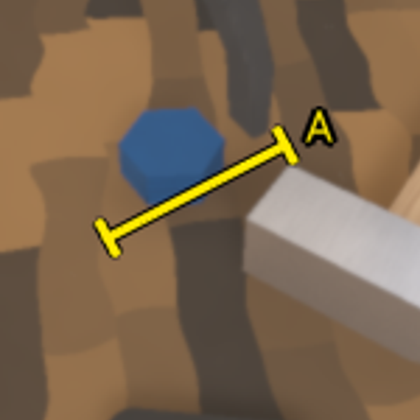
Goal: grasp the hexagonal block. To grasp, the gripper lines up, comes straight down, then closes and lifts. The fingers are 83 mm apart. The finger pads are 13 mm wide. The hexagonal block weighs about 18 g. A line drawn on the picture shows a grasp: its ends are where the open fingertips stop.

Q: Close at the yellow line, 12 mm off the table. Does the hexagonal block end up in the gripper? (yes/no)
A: no
